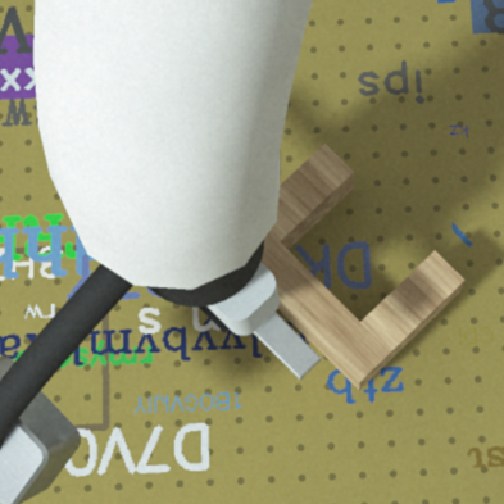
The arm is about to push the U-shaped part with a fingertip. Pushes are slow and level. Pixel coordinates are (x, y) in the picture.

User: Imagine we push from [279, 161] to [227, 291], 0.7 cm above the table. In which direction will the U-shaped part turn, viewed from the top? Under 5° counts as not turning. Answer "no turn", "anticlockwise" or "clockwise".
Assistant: anticlockwise

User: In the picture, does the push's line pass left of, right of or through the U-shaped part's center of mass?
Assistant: Left of it

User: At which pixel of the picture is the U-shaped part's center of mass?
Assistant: [331, 277]

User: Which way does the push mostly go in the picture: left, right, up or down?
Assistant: down
